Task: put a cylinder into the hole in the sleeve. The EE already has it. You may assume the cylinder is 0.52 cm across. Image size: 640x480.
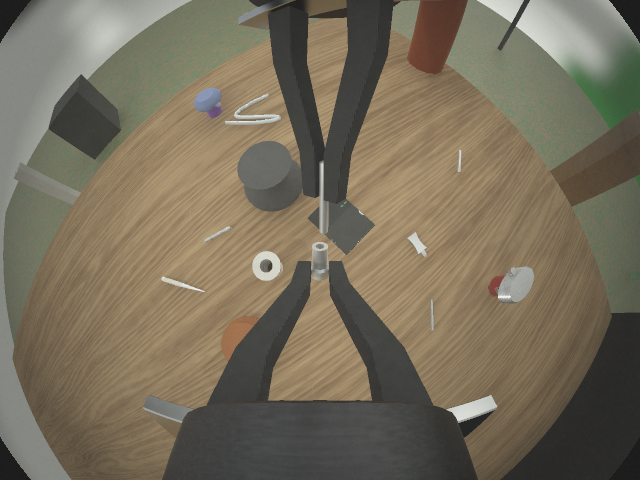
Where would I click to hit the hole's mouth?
(319, 246)

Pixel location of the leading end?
(323, 232)

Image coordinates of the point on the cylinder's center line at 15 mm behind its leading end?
(323, 209)

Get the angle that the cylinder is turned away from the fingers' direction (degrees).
0 deg

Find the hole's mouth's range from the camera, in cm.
14.5 cm

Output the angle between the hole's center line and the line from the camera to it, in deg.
57 deg

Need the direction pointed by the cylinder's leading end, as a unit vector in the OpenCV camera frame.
[0.00, 0.85, 0.52]

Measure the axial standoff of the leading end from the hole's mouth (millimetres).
11.0 mm

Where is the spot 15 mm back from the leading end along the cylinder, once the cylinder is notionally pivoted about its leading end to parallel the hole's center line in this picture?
(323, 209)

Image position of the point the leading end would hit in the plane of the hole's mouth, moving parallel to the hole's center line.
(323, 247)
